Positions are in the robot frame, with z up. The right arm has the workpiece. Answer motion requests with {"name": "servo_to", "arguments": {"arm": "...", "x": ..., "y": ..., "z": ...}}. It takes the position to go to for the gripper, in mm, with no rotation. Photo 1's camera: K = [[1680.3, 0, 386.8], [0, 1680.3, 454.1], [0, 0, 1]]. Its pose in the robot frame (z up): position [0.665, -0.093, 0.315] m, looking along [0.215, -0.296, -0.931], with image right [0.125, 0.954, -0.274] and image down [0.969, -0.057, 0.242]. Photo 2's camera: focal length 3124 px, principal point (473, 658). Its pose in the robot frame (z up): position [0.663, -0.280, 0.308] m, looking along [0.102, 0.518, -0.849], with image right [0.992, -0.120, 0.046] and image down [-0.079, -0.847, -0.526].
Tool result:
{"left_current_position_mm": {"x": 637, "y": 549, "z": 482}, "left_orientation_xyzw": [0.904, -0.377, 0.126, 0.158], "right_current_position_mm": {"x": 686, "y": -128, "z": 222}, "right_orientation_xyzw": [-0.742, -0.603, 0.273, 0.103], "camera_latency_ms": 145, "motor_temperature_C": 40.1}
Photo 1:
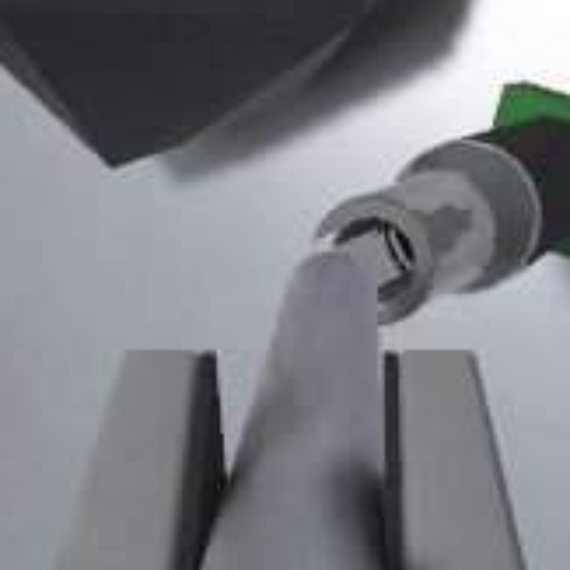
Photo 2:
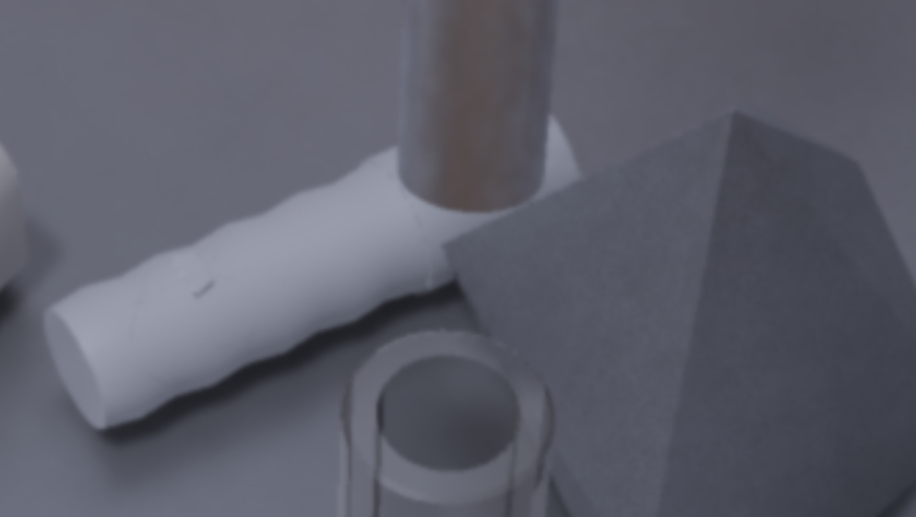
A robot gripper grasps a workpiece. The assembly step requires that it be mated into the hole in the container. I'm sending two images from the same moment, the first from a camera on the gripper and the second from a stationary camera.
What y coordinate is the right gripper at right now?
-128 mm
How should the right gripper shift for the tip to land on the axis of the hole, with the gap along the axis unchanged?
{"name": "servo_to", "arguments": {"arm": "right", "x": 685, "y": -130, "z": 222}}
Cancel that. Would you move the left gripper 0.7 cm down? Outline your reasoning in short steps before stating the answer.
Now at {"x": 637, "y": 549, "z": 482}
Move by {"x": 0, "y": 0, "z": -7}
x: 637 + 0 = 637
y: 549 + 0 = 549
z: 482 - 7 = 475
Answer: {"name": "servo_to", "arguments": {"arm": "left", "x": 637, "y": 549, "z": 475}}
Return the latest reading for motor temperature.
40.1 C
